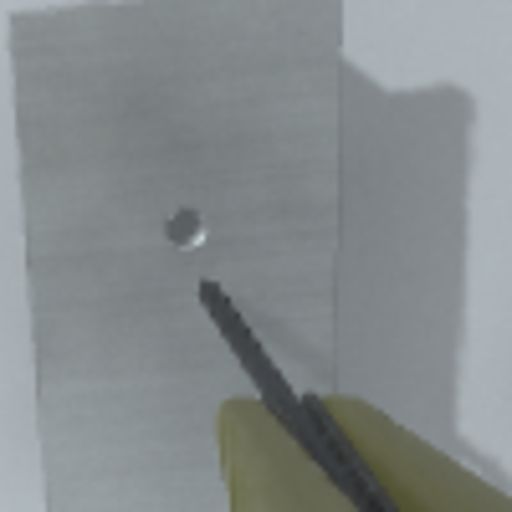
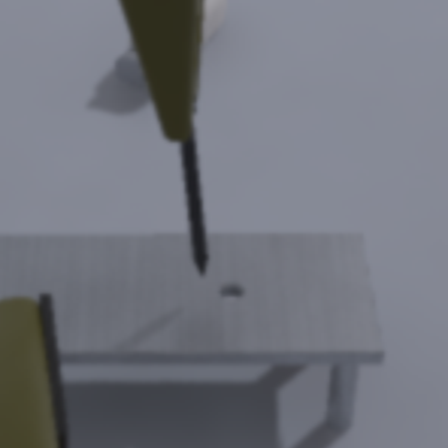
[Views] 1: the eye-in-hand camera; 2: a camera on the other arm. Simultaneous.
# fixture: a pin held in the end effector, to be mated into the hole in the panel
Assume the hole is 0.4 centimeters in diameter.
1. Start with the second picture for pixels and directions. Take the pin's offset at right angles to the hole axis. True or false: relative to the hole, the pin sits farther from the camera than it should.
False
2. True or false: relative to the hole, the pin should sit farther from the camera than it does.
True
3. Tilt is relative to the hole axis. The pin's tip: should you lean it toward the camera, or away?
toward
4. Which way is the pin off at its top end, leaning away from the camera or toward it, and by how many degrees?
Toward the camera, 3.9°
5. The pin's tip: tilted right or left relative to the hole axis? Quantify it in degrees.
Right, 5.9 degrees
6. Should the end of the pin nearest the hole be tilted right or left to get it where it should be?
left
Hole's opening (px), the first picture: [185, 228]
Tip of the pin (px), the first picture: [201, 280]
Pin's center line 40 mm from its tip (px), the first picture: [306, 437]
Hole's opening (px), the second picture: [230, 290]
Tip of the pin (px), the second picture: [202, 277]
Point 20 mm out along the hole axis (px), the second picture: [234, 198]
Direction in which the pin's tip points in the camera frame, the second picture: [0.16, 0.69, 0.70]
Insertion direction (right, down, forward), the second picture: [0.05, 0.74, 0.67]
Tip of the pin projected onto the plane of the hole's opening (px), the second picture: [202, 294]
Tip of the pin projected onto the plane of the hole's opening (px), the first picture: [195, 271]
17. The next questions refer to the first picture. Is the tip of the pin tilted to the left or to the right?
The tip is tilted to the left.
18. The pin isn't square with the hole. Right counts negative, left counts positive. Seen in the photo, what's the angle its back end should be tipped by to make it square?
4.2°
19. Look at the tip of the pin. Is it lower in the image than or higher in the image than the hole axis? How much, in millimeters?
Lower, 5.1 mm
